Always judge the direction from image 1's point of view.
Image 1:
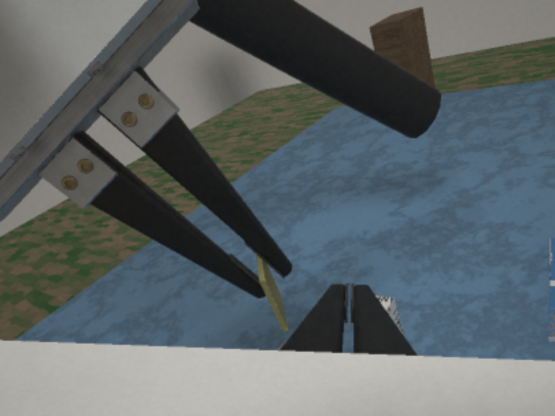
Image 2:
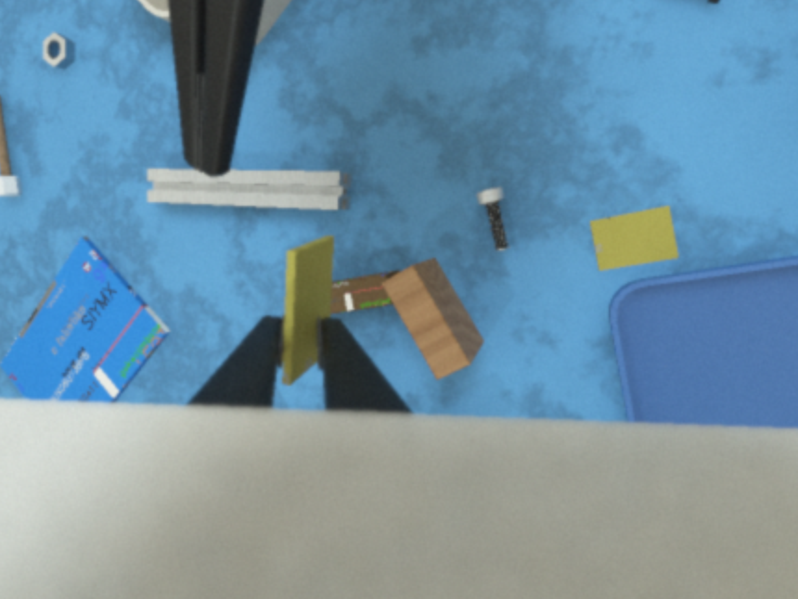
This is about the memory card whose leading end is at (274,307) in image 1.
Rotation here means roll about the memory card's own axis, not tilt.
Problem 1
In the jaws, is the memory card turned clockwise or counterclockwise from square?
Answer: Clockwise
